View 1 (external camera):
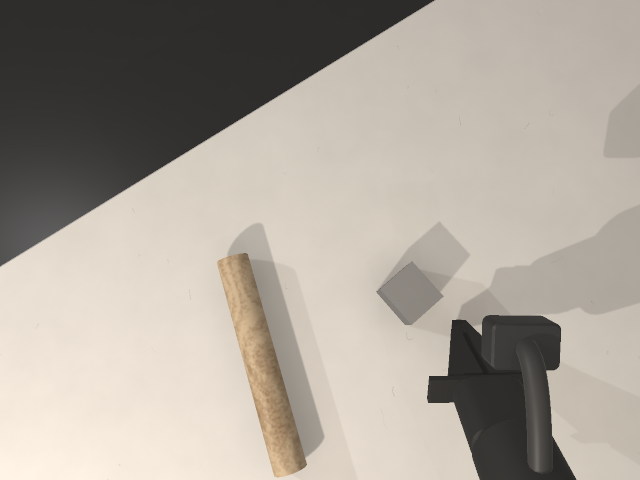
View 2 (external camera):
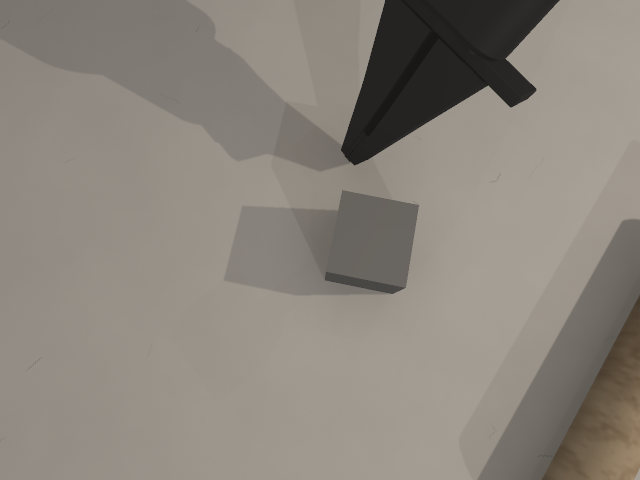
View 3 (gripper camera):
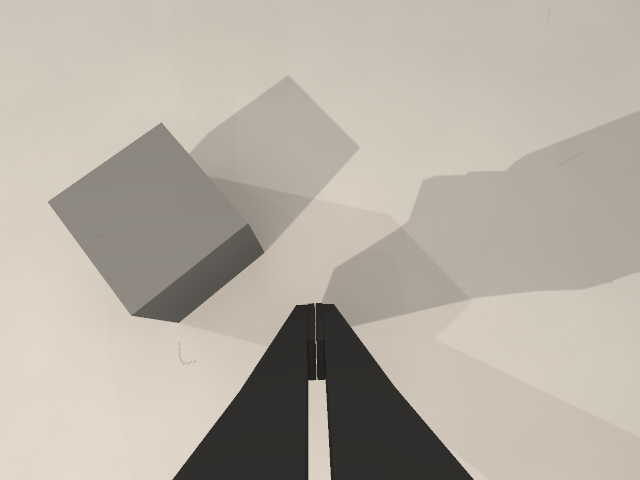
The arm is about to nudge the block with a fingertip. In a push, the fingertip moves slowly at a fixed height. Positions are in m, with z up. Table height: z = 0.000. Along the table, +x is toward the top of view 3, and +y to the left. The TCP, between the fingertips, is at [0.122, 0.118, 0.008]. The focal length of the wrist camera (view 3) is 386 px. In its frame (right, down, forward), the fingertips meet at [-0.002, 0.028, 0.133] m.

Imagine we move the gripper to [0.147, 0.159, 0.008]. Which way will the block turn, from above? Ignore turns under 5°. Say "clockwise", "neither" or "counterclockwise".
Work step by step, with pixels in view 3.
The push goes from [315, 321] to [199, 251].
In view 3, it goes mostly left.
The center of mass is at [170, 230]. Projected to the push's height, it's at [181, 238].
The push's line passes through the center of mass.
Pushing left, through the center of mass, slides it with almost no turn.
Answer: neither
